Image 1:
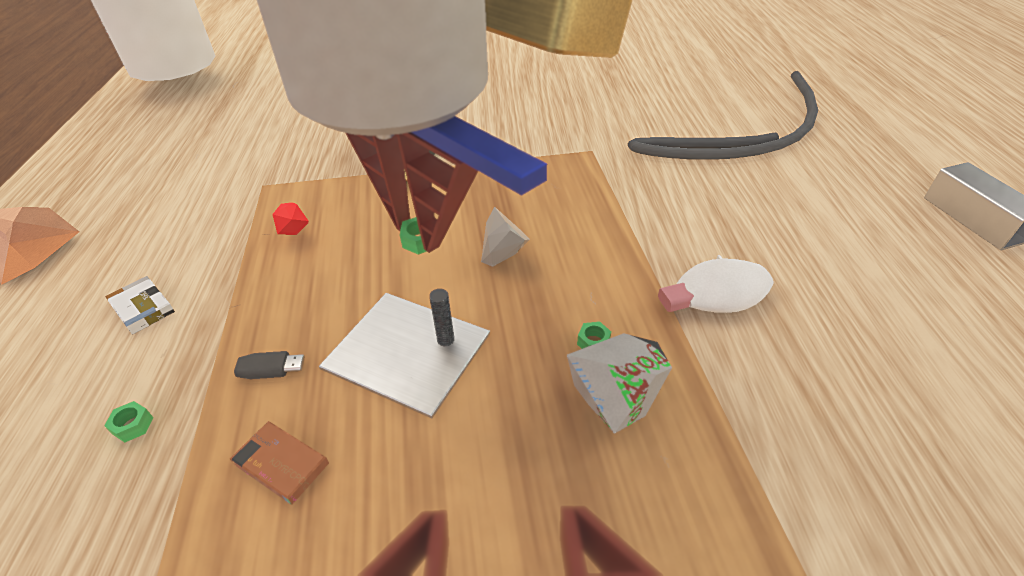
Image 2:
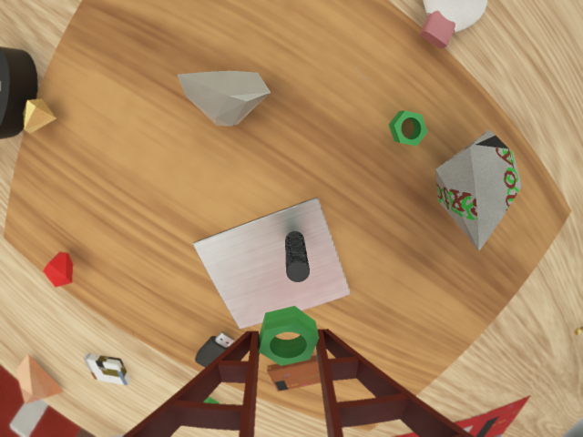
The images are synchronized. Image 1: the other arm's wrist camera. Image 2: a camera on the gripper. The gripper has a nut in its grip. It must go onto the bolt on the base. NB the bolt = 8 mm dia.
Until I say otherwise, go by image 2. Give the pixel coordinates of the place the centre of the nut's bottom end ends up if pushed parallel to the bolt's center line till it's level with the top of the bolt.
[285, 276]
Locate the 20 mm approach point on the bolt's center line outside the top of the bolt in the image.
[301, 308]
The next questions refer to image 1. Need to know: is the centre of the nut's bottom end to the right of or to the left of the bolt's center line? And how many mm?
Left, 3.4 mm
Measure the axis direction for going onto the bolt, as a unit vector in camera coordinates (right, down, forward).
[0.02, 0.71, 0.70]
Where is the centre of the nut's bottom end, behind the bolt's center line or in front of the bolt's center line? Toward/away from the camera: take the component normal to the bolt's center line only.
Behind
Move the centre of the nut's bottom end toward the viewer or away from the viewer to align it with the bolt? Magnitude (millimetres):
Toward, 2.7 mm
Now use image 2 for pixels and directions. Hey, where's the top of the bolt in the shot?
[298, 272]
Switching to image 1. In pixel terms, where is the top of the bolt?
[438, 294]
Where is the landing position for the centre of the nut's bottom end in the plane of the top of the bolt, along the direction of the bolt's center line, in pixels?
[429, 291]
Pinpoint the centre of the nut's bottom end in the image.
[421, 241]
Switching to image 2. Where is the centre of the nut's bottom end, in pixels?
[287, 327]
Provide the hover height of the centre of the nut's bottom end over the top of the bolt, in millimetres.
26.3 mm
